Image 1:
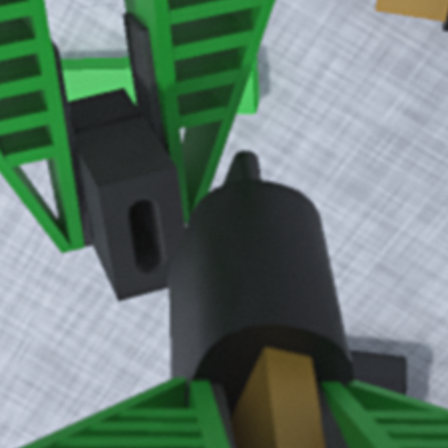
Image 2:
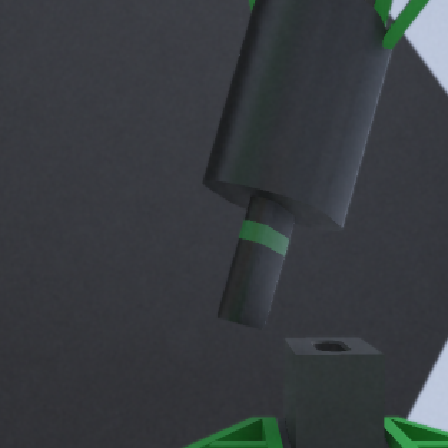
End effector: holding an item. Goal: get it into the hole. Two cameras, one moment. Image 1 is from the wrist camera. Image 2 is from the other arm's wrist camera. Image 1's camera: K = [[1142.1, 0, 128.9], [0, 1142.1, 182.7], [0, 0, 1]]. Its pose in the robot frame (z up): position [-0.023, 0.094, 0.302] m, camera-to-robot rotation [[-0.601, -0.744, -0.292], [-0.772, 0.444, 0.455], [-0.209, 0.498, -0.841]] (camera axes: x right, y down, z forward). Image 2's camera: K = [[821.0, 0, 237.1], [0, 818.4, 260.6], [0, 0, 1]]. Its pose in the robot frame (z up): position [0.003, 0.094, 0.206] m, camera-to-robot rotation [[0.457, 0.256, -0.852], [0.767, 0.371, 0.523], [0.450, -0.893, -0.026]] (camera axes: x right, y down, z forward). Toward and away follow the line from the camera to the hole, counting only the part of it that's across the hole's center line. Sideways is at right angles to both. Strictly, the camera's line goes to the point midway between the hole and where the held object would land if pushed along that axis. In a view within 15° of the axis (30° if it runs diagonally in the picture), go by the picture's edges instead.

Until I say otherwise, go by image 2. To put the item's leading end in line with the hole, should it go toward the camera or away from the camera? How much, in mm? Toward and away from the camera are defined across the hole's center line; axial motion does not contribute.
away, 6 mm
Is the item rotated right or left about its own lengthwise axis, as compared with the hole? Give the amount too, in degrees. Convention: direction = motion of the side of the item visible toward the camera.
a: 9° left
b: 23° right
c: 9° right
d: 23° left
d
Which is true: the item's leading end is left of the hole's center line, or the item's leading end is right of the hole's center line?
left
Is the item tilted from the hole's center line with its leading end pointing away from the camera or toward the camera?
toward
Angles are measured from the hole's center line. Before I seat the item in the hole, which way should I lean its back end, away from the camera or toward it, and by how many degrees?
Toward the camera, by 6 degrees.
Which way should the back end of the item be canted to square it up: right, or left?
It should be canted left.
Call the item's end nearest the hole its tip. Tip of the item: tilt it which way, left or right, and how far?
16° to the right
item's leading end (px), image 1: [235, 182]
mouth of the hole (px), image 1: [146, 236]
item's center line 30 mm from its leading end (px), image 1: [258, 385]
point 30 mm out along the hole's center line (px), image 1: [239, 407]
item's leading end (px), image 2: [240, 324]
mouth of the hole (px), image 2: [330, 345]
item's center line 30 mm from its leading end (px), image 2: [320, 44]
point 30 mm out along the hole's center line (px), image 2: [330, 67]
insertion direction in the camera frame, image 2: [0.00, 1.00, 0.02]
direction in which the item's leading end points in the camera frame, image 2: [-0.27, 0.96, -0.06]
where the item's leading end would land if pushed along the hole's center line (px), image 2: [240, 353]
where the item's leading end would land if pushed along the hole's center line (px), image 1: [226, 169]
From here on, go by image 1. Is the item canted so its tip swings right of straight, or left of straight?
Right
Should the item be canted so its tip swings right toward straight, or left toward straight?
Left
